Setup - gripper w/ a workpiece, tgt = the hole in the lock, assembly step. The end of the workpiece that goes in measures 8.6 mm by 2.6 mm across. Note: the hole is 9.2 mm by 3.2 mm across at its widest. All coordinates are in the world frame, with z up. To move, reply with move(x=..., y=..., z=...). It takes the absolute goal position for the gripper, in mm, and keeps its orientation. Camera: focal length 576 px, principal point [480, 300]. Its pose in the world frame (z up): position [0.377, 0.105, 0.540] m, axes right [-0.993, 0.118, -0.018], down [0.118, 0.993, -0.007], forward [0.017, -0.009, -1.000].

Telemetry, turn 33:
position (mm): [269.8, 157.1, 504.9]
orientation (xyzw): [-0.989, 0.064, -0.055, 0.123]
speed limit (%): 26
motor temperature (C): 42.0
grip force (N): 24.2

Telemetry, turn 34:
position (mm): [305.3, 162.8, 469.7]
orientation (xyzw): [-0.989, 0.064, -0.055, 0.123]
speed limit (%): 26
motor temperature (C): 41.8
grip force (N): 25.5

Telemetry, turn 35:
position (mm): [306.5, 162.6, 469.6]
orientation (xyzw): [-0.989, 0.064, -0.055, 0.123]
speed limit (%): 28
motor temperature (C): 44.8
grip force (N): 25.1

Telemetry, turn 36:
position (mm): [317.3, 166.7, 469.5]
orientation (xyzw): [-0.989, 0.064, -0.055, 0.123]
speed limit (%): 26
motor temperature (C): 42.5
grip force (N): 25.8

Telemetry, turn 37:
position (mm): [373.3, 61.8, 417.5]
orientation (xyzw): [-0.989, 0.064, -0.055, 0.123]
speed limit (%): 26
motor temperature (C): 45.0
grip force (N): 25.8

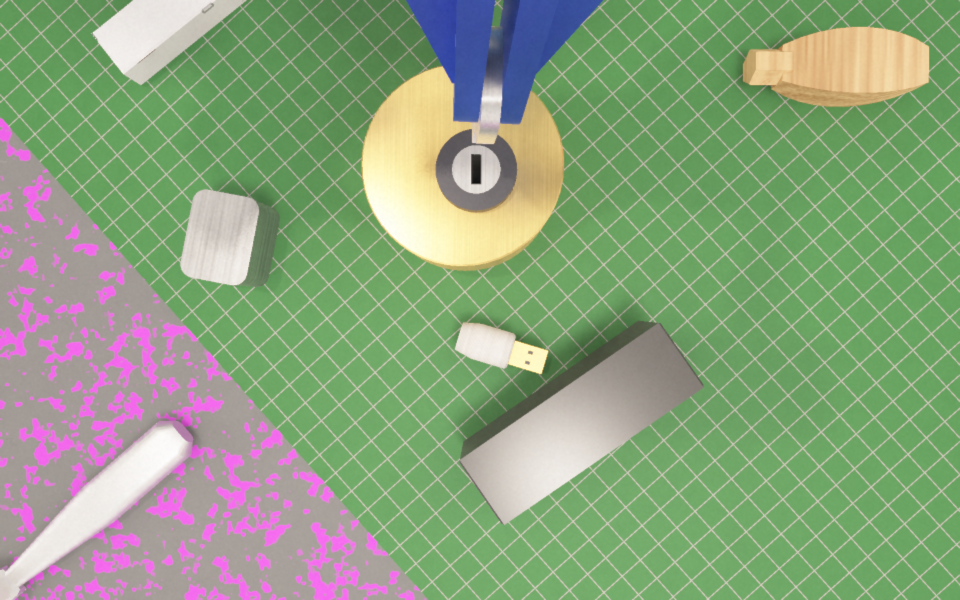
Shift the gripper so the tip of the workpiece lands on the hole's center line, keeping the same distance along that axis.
move(x=374.6, y=65.3, z=417.5)
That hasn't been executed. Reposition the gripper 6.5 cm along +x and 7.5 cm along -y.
move(x=438.3, y=-13.2, z=417.5)
